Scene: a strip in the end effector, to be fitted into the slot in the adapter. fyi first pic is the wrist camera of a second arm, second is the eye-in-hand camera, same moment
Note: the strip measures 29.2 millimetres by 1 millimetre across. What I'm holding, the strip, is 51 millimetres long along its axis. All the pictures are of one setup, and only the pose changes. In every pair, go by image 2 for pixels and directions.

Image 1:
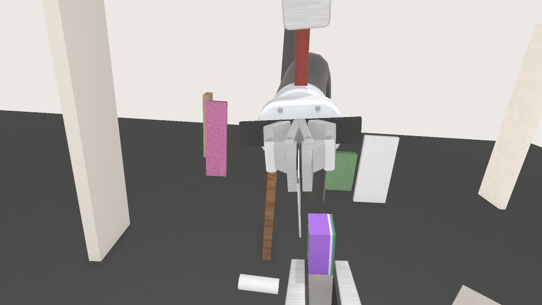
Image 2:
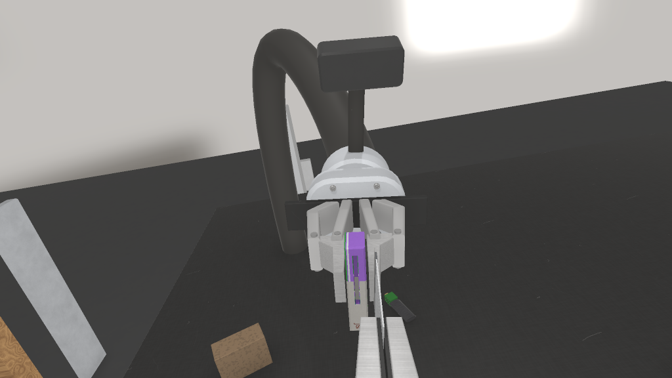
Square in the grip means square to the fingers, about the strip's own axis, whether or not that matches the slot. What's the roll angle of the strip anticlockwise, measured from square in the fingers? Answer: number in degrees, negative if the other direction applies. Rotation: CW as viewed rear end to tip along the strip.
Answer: 0
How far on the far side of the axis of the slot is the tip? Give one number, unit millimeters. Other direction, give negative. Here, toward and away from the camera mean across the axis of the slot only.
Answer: -12.2
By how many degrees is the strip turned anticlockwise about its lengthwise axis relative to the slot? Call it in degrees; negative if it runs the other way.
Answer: -2
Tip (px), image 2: (374, 273)

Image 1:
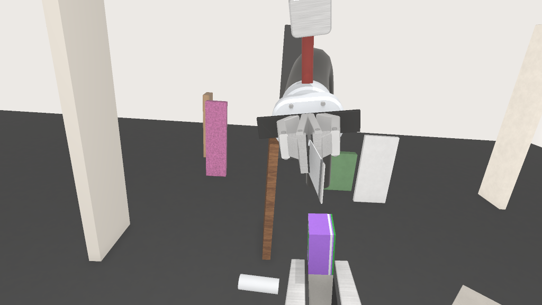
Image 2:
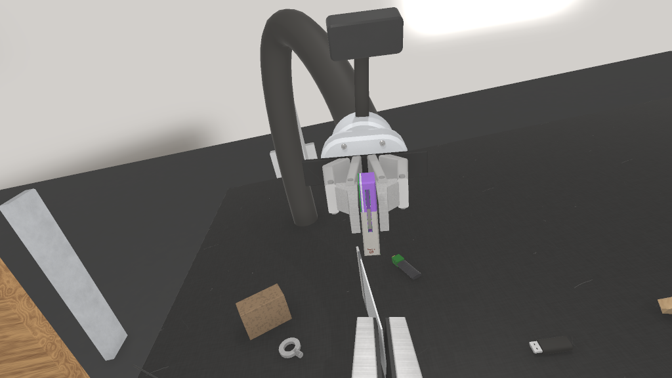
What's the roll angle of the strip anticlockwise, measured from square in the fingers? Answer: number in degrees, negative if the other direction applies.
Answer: 6
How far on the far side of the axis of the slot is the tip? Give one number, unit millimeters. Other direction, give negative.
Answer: -1.2
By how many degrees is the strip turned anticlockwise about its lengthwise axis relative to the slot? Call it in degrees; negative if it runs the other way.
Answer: 2
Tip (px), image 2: (360, 271)

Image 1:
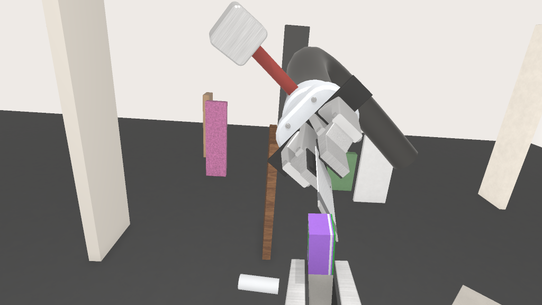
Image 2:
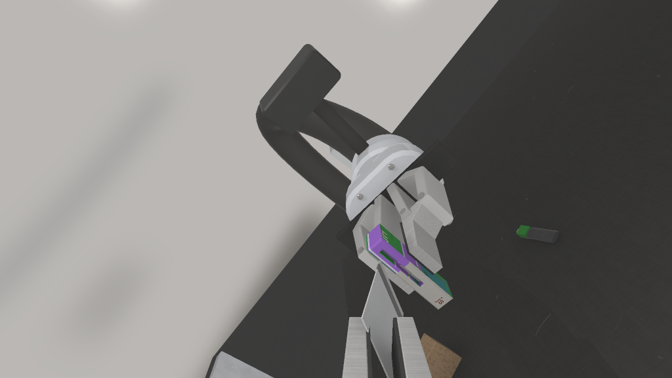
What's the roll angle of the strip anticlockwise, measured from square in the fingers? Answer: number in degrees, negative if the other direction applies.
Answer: 23
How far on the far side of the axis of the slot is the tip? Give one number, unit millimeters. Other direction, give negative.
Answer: 0.1
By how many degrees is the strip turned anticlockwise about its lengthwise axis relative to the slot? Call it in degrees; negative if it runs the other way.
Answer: -22
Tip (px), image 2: (391, 287)

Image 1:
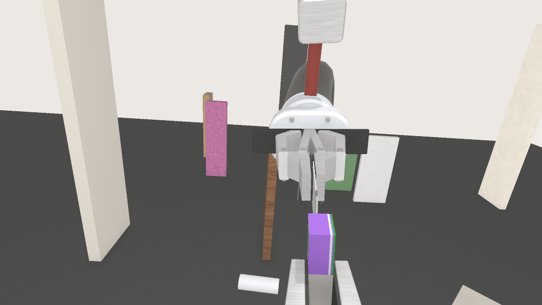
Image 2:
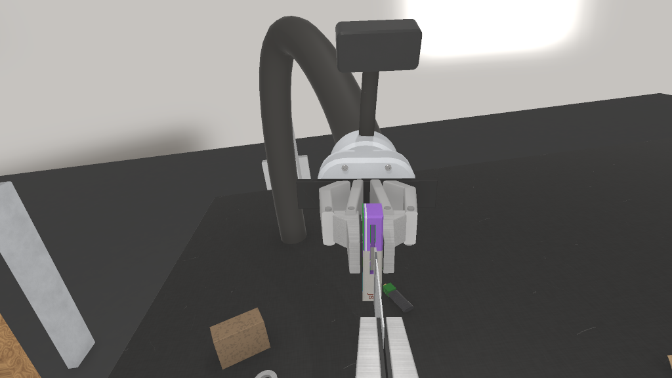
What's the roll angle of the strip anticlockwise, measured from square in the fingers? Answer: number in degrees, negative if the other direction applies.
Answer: 0
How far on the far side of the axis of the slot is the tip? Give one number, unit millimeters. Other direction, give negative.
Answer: 0.0
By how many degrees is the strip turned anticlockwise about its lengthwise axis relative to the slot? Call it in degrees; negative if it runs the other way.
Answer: 0
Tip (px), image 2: (374, 273)

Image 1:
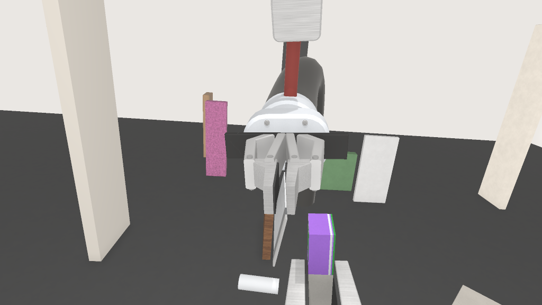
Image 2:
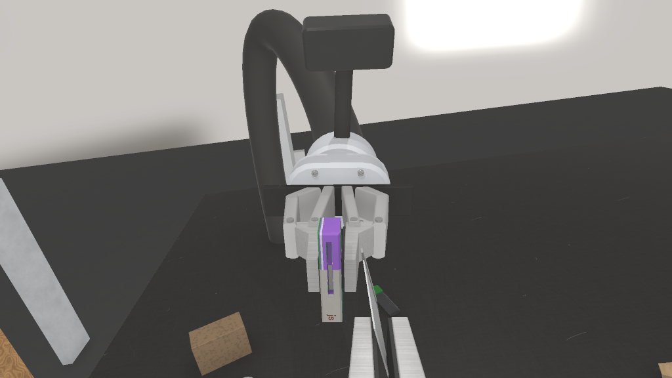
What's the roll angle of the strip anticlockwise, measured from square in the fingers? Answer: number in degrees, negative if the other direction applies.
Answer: 13
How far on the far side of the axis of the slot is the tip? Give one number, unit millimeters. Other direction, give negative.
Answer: -0.5
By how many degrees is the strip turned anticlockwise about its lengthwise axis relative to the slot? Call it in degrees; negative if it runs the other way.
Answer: 13
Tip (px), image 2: (368, 273)

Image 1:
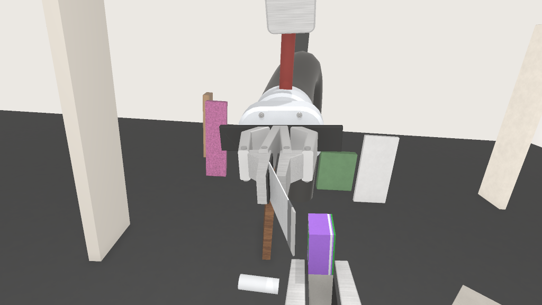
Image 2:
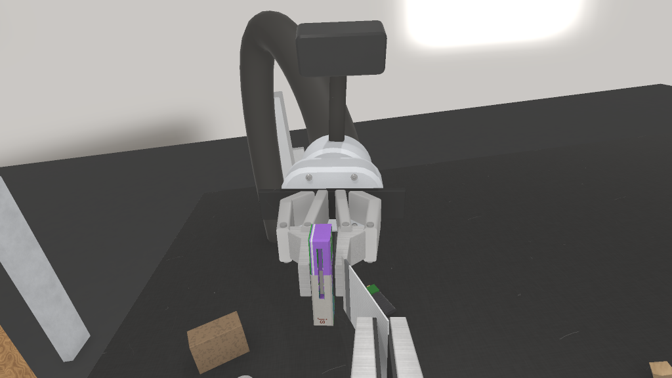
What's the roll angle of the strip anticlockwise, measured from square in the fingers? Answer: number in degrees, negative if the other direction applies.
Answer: 1
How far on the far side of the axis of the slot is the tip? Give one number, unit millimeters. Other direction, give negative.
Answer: -2.7
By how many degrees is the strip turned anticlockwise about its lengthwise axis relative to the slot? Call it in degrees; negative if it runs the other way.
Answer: 0
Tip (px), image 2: (343, 282)
